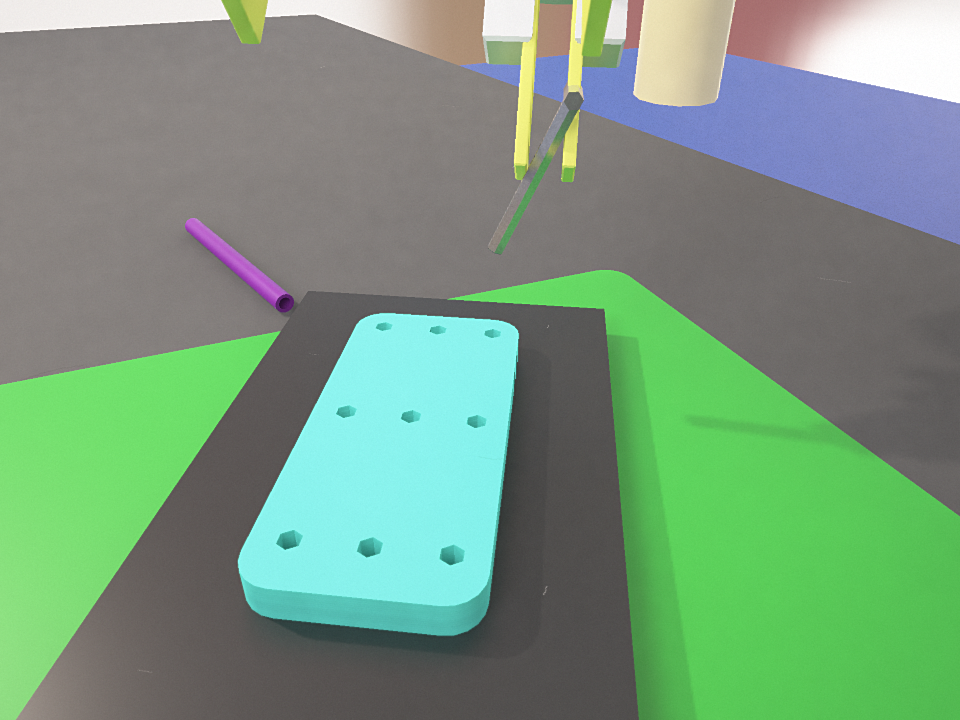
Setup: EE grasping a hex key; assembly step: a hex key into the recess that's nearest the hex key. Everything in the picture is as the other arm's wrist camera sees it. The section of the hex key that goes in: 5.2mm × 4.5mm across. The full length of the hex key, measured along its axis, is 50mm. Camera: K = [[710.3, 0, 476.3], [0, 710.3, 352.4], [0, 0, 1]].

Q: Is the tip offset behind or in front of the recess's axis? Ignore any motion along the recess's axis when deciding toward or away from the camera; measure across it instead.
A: In front
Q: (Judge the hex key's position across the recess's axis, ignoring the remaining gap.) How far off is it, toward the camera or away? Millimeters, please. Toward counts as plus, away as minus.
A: +1.3 mm
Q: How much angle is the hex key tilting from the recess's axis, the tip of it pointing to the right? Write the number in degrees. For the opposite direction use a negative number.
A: -25
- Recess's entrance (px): x=492, y=333
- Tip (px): x=494, y=250
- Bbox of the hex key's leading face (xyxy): [487, 245, 501, 255]
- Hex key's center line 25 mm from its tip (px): x=533, y=175
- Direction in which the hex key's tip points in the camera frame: [-0.42, 0.76, 0.49]
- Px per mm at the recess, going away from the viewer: 1.6
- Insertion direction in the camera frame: [-0.01, 0.85, 0.53]
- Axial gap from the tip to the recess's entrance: 29.3 mm
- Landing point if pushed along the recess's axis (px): x=492, y=335
